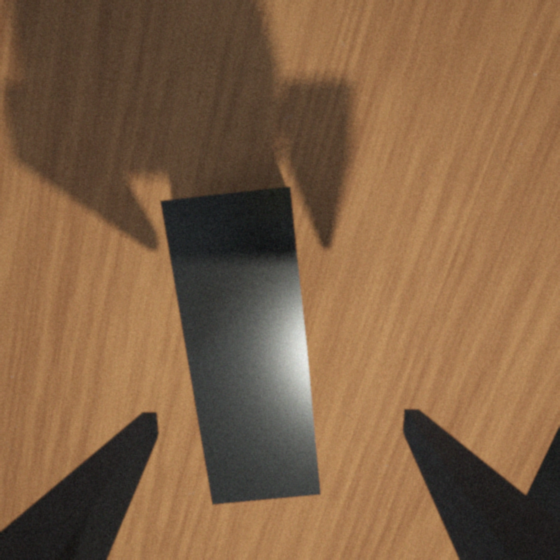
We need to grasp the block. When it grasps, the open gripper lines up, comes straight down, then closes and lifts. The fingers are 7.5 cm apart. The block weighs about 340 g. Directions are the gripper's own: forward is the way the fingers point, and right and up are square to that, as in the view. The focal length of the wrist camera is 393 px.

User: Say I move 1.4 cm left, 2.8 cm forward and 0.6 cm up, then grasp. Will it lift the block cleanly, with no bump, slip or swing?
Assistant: No.

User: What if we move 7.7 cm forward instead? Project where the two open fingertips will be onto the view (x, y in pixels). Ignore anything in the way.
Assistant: [204, 333] and [355, 331]

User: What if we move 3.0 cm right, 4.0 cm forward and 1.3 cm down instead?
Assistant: [261, 394] and [443, 392]

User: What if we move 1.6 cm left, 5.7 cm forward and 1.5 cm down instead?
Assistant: [161, 381] and [326, 379]

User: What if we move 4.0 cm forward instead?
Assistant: [187, 365] and [372, 363]

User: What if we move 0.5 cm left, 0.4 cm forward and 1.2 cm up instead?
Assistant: [144, 379] and [386, 376]

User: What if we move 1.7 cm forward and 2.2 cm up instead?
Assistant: [167, 335] and [391, 333]

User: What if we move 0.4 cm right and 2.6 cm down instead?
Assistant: [178, 494] and [412, 491]
